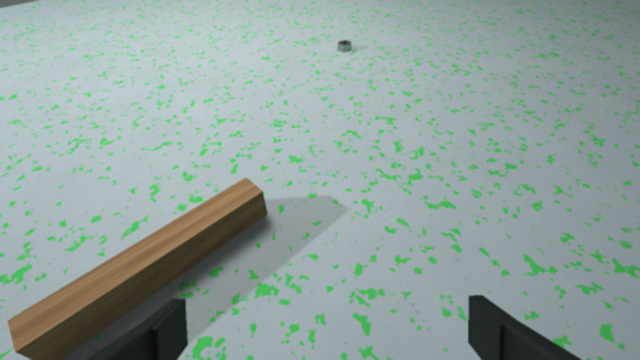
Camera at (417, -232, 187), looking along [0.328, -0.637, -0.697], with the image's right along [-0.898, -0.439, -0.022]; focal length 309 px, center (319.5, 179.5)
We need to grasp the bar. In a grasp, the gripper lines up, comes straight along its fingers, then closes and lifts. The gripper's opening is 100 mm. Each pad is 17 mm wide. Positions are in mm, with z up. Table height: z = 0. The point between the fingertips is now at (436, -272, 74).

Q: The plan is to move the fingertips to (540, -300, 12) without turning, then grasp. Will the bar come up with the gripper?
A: No.

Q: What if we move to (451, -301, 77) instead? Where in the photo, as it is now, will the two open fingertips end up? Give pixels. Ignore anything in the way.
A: (205, 241) and (440, 238)

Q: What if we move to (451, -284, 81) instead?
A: (174, 269) and (435, 265)

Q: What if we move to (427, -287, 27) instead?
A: (254, 341) and (461, 339)
